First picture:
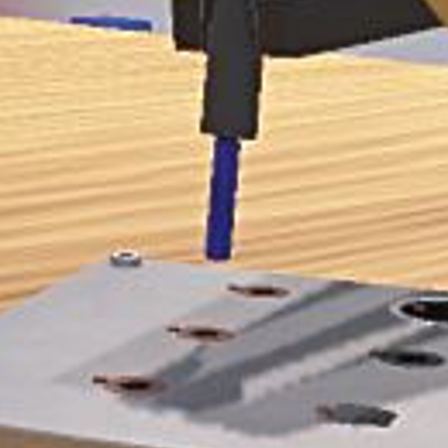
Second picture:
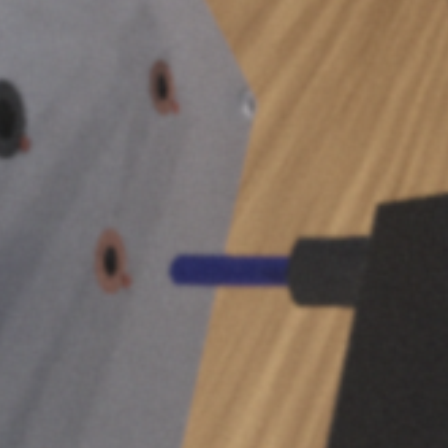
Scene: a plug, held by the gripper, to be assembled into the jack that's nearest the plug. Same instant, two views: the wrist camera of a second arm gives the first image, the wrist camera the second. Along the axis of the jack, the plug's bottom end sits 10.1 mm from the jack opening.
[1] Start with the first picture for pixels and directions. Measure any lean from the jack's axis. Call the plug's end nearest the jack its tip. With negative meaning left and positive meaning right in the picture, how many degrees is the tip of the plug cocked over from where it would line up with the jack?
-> -5°
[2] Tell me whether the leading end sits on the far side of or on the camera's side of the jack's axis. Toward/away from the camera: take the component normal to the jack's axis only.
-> far side
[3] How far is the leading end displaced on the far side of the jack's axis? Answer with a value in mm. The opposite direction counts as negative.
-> 2.4
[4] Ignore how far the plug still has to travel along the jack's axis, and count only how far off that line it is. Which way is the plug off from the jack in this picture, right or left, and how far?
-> Right, 1.7 mm
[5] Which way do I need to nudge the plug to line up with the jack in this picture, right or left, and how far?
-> Left, 1.7 mm
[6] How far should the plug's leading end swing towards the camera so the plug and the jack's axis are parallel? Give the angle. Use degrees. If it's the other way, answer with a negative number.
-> -6
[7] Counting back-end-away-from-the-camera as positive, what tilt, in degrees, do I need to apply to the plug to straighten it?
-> -6 degrees
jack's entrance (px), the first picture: [205, 334]
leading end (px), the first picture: [217, 260]
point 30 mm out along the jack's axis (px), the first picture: [206, 126]
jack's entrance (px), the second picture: [110, 261]
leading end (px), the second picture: [174, 270]
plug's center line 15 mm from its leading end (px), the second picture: [280, 271]
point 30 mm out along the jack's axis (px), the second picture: [327, 242]
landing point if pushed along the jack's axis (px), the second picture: [102, 276]
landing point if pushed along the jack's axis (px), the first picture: [216, 330]
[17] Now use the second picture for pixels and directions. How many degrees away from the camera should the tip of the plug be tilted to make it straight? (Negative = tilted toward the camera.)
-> -6°
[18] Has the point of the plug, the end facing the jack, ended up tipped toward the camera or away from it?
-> Away from it
